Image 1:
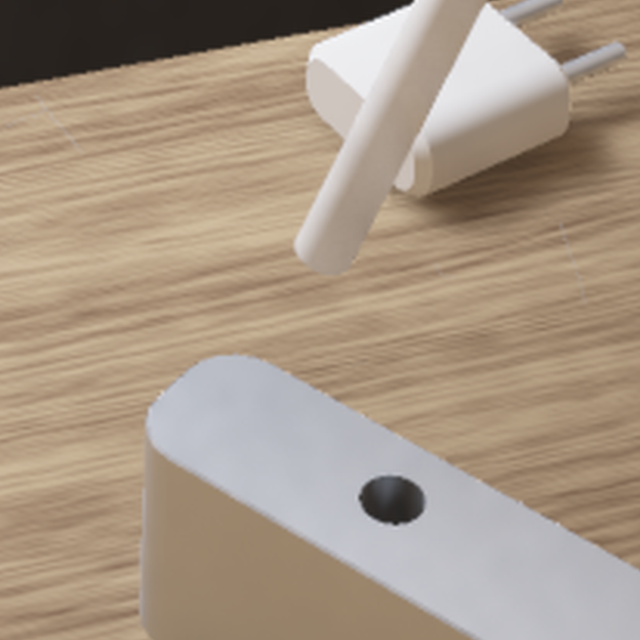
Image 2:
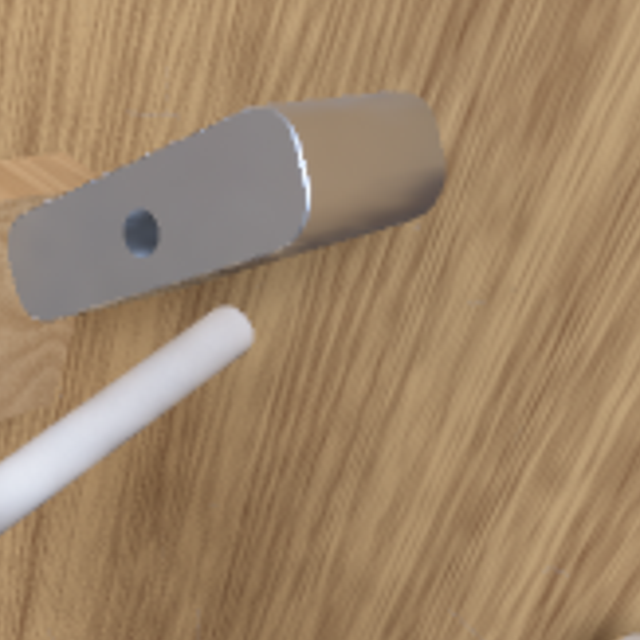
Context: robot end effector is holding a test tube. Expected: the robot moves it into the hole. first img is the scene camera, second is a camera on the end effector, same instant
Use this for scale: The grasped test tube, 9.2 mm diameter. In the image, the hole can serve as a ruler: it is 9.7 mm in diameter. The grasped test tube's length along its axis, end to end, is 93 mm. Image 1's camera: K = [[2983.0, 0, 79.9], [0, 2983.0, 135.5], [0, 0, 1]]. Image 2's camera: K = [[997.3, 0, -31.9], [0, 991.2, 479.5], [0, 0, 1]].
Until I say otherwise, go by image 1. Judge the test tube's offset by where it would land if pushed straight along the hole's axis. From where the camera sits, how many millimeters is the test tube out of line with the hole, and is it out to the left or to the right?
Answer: 13.9 mm, to the left

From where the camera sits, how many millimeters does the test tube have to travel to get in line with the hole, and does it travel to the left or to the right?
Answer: 13.9 mm, to the right

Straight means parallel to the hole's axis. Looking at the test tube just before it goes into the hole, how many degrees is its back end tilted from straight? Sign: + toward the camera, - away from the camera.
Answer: -10°

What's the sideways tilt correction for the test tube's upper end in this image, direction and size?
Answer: Left, 18°

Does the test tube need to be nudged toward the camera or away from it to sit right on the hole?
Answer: Toward it

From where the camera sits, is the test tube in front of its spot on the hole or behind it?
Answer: behind
